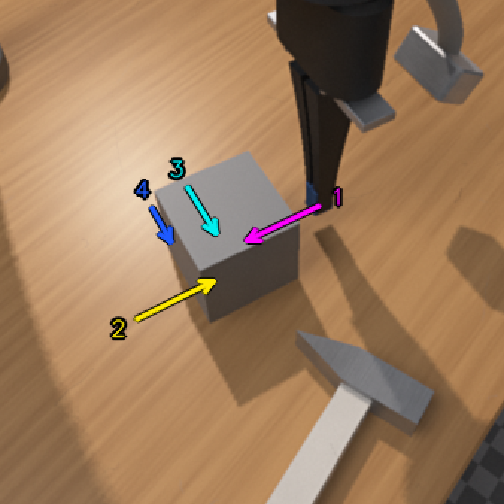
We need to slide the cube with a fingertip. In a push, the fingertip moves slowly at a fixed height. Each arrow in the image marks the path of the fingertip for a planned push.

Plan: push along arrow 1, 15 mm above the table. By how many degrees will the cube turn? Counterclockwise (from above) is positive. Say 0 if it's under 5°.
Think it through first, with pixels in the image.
The push goes from [318, 206] to [247, 240].
In the image, it goes mostly left.
The center of mass is at [229, 236]. Projected to the push's height, it's at [231, 249].
The push's line passes through the center of mass.
Pushing left, through the center of mass, slides it with almost no turn.
Answer: 0
